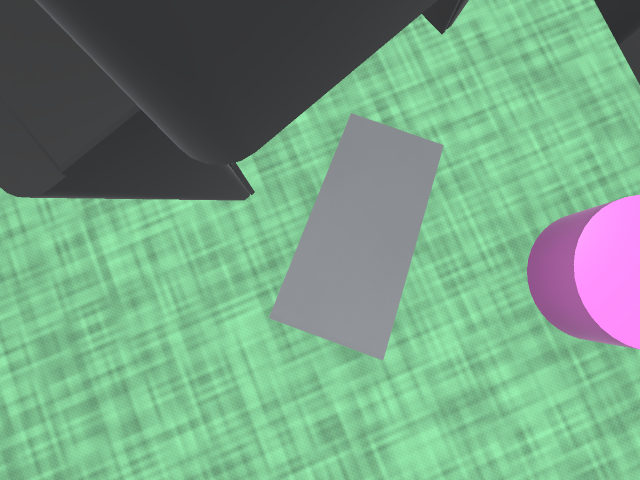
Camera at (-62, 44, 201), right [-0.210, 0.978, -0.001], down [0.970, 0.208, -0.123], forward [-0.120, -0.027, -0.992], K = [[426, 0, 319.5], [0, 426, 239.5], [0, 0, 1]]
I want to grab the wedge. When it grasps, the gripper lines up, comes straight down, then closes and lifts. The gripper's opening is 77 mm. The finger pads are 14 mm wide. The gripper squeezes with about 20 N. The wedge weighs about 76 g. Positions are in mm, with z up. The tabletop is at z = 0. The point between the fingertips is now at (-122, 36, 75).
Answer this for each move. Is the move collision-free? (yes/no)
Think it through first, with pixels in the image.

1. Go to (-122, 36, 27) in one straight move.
Path of the gripper's tip: (336, 96) to (331, 148)
Height above the table: 75 mm to 27 mm
Nothing is in the way.
Answer: yes
